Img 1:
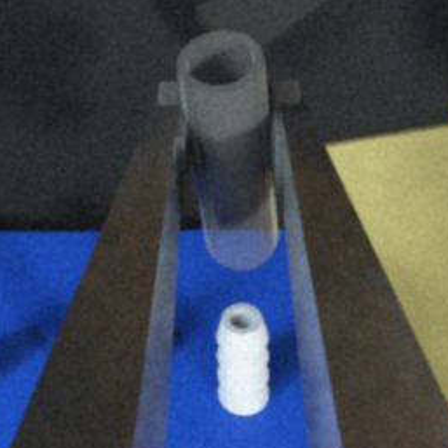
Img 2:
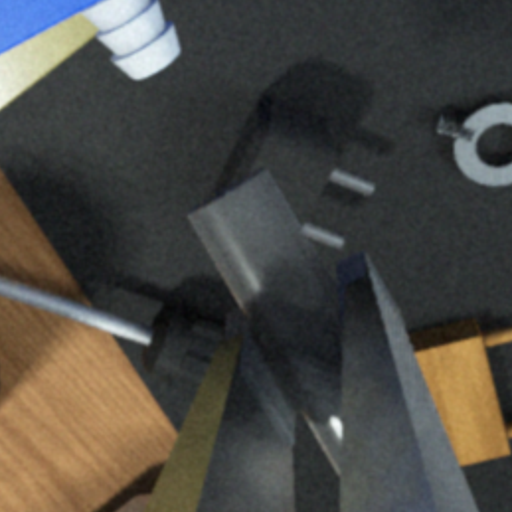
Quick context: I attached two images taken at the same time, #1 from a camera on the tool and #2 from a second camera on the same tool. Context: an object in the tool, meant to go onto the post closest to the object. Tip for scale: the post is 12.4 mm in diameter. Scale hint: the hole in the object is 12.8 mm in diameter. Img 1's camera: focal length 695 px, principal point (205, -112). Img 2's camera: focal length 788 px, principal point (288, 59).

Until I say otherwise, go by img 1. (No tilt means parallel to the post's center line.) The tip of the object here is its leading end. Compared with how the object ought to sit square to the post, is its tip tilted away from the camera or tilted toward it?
Away from the camera

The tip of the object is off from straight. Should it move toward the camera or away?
toward

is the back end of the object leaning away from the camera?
no

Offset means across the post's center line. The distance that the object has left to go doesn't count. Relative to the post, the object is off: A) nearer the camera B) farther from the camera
A

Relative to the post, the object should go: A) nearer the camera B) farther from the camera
B

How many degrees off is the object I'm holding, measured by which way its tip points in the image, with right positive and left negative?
4°

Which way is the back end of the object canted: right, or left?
It's canted left.

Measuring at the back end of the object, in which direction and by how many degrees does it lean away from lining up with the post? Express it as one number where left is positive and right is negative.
+4°
